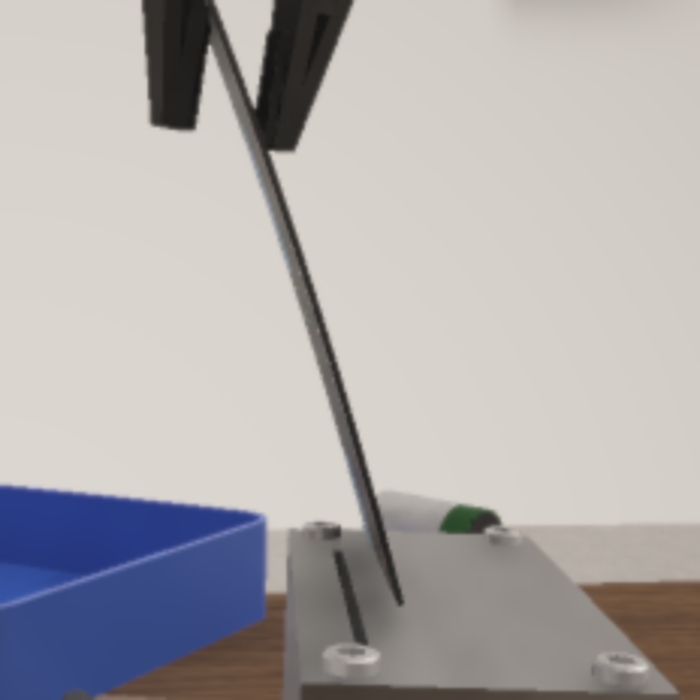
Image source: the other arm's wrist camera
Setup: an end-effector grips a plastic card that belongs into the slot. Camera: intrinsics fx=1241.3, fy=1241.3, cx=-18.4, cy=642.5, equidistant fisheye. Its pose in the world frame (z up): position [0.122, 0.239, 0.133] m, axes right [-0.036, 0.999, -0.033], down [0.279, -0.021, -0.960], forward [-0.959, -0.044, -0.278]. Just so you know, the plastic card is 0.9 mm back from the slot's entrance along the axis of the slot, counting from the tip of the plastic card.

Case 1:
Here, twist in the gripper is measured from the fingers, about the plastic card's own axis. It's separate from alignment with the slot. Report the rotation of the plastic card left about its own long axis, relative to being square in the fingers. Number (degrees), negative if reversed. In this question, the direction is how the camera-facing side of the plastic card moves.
28
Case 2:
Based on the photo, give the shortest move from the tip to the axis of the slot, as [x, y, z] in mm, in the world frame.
[12.8, -8.4, 0.0]
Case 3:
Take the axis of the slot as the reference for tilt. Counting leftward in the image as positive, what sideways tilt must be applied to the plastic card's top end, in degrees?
-17°
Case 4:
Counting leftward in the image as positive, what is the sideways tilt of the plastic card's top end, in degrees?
17°
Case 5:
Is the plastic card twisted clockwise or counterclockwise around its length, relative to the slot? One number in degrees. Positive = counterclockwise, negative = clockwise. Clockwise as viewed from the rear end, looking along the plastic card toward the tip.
0
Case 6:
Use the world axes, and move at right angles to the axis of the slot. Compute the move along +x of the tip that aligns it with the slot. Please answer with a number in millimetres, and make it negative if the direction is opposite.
12.8
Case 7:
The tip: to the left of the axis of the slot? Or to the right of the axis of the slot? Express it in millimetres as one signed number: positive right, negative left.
4.6
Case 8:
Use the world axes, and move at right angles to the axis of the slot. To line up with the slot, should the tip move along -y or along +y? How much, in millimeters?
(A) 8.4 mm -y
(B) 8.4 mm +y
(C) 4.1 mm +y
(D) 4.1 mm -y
A
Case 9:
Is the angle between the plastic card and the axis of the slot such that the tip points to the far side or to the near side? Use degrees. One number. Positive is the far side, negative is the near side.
0
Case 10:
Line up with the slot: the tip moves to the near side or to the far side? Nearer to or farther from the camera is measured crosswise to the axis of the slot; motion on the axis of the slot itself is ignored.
Near side
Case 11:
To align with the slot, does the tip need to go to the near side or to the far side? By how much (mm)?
Near side, 14.6 mm
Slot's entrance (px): [348, 592]
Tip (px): [382, 563]
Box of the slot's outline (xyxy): [332, 551, 369, 649]
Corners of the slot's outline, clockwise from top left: [332, 551], [342, 551], [369, 649], [356, 648]
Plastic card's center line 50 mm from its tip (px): [282, 227]
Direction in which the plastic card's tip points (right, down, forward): [0.31, 0.93, 0.18]
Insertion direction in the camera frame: [0.03, 0.96, 0.28]
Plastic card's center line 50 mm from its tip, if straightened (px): [387, 213]
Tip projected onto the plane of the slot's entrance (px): [382, 570]
